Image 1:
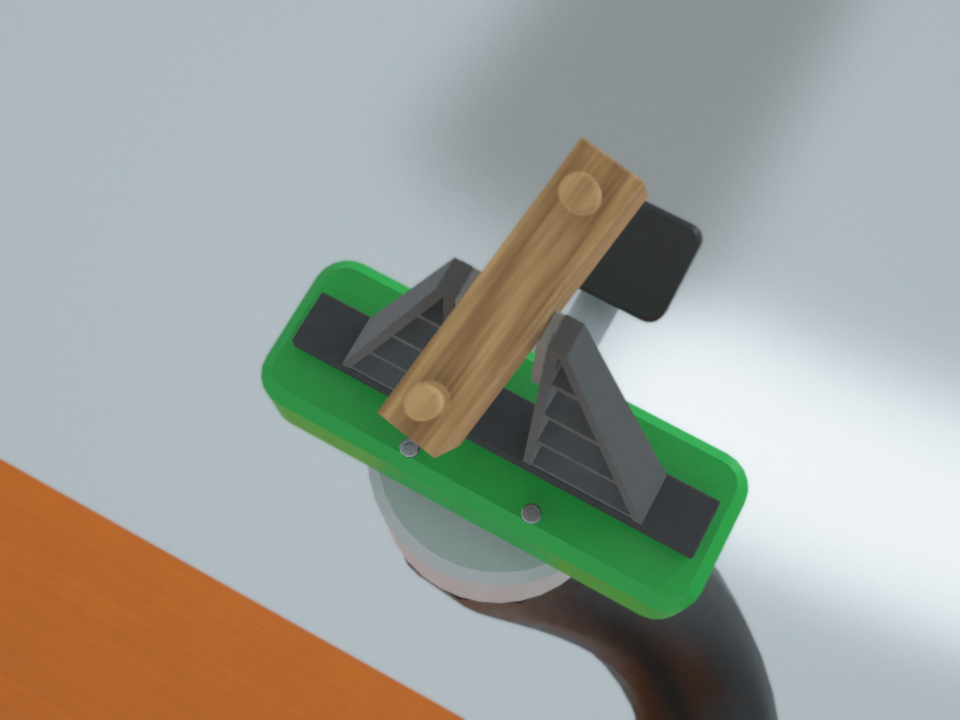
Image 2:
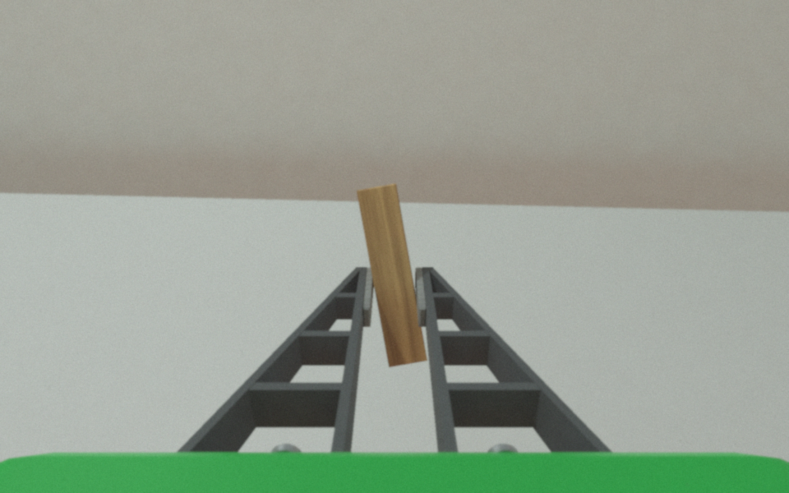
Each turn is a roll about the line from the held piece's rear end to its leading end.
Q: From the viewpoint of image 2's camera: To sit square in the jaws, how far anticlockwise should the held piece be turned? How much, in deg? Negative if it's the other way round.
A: -10
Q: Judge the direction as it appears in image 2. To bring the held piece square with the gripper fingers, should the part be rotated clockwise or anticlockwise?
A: clockwise
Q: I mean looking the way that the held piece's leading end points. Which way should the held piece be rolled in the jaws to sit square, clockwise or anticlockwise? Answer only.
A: clockwise
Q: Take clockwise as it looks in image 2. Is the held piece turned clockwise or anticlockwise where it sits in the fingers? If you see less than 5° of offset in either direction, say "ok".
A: anticlockwise
